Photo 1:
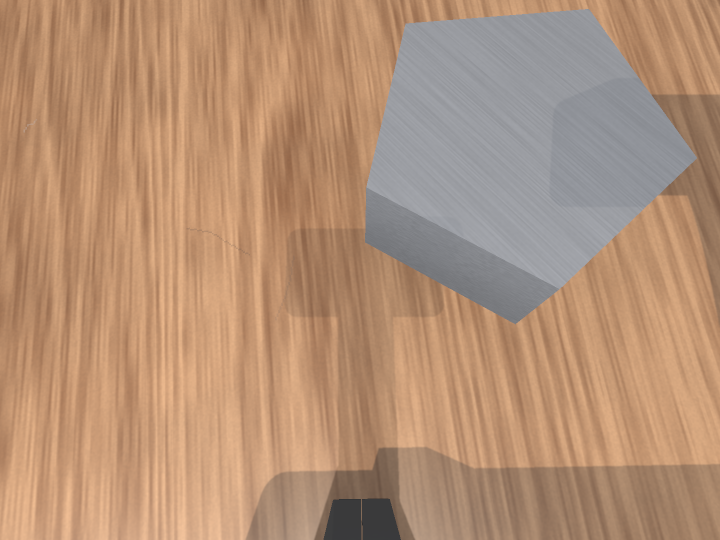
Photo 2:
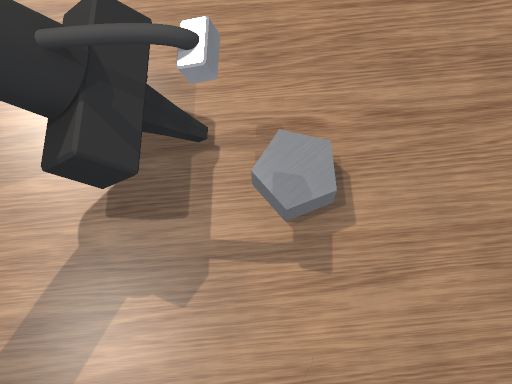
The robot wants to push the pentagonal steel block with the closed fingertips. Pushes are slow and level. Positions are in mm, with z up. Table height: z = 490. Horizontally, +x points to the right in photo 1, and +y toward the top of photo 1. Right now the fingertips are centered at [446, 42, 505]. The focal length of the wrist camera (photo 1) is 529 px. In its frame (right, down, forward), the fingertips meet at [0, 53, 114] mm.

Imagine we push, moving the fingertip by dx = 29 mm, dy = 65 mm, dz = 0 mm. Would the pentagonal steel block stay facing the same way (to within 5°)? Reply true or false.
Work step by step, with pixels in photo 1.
The push goes from [361, 514] to [473, 236].
In photo 1, it goes mostly up.
The center of mass is at [504, 162]. Projected to the push's height, it's at [502, 166].
The push's line passes through the center of mass.
Pushing up, through the center of mass, slides it with almost no turn.
Answer: true

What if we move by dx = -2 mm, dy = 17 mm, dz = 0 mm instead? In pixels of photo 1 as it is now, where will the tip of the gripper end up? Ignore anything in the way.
[353, 433]

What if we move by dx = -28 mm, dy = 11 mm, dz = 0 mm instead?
[234, 458]

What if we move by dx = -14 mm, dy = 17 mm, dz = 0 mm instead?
[300, 433]
